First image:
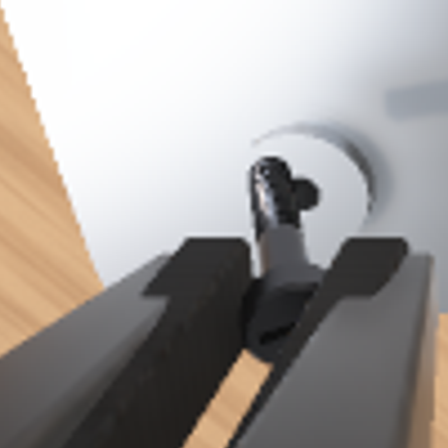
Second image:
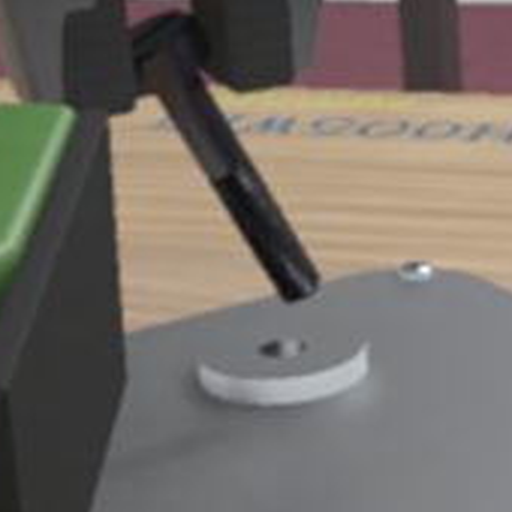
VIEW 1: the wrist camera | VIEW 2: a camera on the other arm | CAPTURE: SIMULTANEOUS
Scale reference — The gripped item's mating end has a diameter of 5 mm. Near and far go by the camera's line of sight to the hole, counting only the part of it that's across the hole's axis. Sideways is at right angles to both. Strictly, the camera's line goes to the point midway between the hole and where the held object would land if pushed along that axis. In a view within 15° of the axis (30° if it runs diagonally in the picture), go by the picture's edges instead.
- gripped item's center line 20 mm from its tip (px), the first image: (284, 262)
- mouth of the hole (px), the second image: (281, 348)
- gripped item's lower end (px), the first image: (269, 173)
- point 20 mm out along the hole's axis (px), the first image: (241, 288)
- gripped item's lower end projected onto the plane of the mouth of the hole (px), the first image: (296, 134)
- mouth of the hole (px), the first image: (301, 193)
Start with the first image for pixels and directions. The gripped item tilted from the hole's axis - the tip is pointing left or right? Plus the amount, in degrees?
20 deg left
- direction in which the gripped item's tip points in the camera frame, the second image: [0.40, 0.74, 0.54]
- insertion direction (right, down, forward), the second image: [0.04, 0.93, 0.38]
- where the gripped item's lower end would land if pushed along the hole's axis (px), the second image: (310, 375)
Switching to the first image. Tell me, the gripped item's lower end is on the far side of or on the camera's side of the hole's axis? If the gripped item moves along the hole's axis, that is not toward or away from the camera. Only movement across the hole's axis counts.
camera's side
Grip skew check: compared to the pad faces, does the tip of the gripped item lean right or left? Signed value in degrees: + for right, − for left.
-25
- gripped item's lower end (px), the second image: (302, 290)
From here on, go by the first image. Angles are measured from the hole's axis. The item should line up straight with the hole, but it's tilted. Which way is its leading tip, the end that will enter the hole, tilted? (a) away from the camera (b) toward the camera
a
